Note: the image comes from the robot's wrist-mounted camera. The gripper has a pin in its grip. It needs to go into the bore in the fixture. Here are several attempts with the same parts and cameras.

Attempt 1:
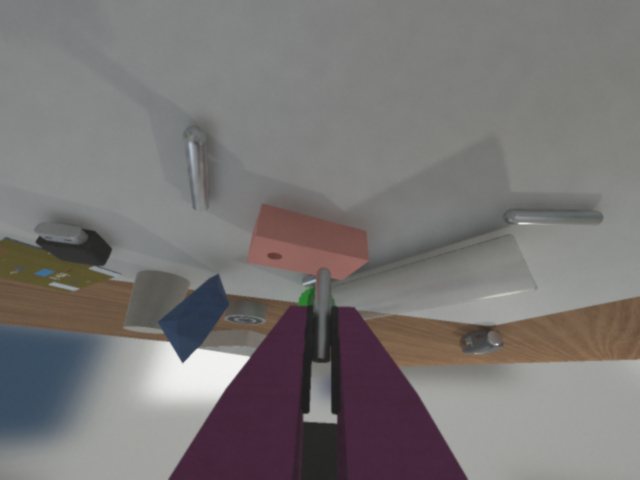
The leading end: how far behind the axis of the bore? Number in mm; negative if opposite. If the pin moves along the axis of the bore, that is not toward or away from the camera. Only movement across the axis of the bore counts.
-2.5
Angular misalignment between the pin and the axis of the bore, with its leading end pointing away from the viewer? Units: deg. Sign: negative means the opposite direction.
9
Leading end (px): [323, 268]

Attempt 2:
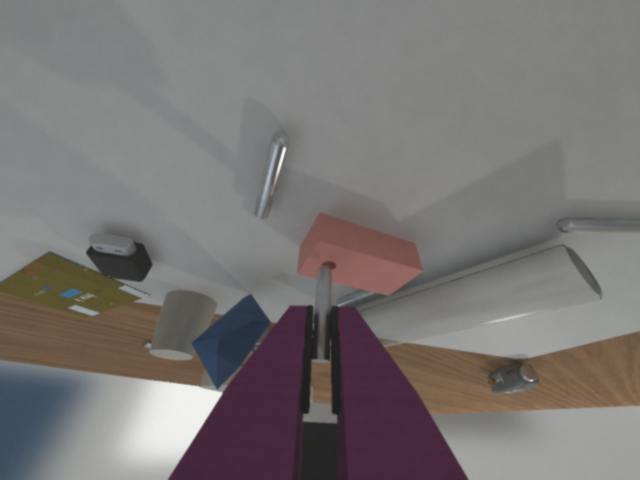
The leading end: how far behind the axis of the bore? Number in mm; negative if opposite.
-2.6
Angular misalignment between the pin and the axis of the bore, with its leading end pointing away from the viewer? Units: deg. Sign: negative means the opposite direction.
-4
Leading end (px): [324, 266]
